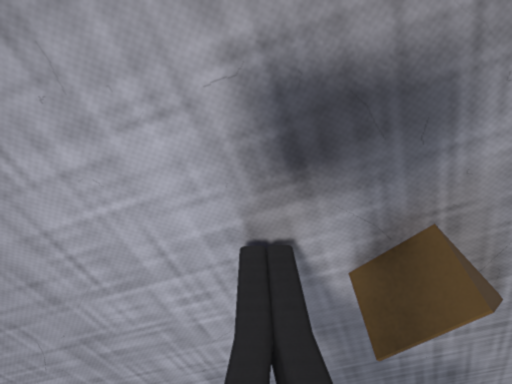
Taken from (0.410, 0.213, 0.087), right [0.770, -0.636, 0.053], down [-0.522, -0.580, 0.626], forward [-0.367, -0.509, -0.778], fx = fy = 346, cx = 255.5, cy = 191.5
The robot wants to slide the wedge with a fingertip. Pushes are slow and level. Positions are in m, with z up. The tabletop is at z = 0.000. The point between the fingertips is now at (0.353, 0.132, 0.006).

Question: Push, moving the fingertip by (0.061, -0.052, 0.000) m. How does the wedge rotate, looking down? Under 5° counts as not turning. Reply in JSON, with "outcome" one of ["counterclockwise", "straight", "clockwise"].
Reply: {"outcome": "clockwise"}

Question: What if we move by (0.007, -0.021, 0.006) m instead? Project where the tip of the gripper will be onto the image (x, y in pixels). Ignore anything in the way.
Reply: (316, 296)

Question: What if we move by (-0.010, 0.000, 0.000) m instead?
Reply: (244, 276)
